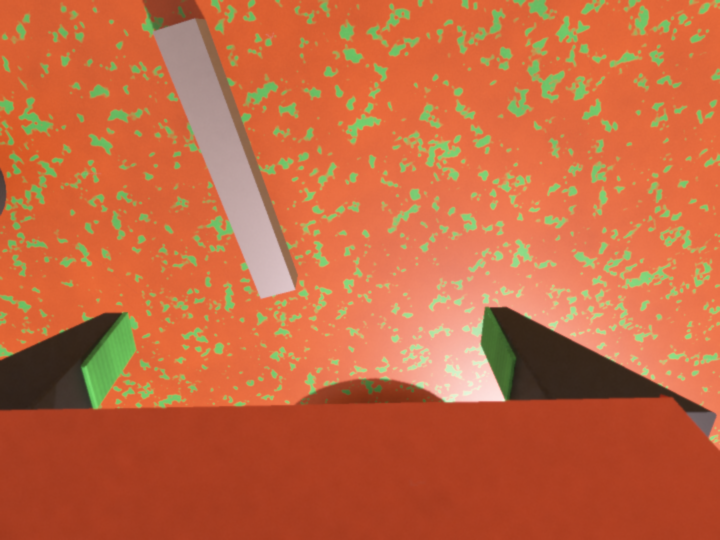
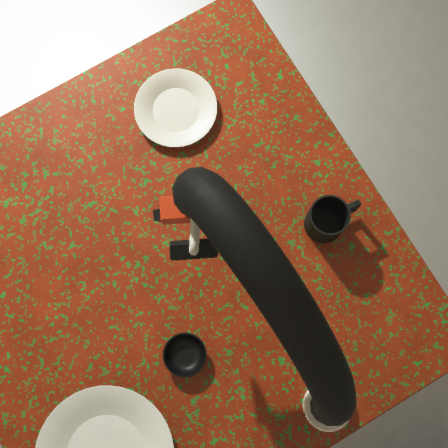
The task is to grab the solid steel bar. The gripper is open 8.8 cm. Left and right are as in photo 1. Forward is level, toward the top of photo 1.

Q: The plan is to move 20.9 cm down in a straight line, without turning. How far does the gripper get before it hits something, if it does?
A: About 17.9 cm
